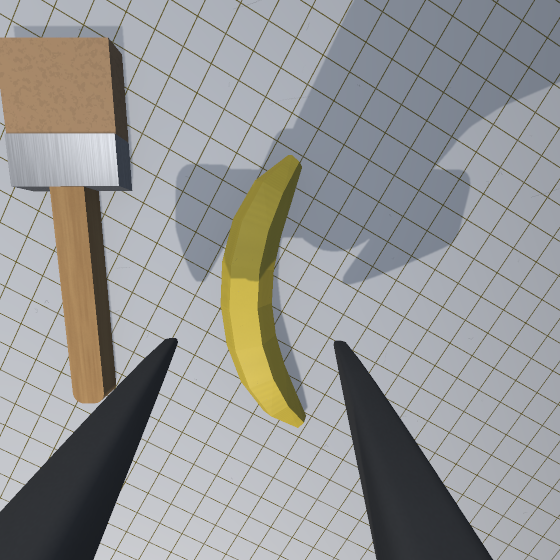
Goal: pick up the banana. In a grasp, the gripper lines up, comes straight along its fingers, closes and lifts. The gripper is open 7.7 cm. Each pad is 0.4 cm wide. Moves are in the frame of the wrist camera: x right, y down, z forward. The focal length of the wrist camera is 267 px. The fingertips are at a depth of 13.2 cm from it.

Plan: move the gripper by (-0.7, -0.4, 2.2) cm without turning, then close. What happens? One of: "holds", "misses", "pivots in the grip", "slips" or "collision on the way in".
holds

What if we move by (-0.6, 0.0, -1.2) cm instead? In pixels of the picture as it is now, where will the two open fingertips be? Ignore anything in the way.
(153, 346) and (324, 349)

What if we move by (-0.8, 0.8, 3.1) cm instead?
(183, 342) and (309, 344)

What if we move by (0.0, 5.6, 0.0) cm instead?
(177, 454) and (333, 455)

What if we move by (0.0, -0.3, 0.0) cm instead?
(177, 334) and (333, 337)
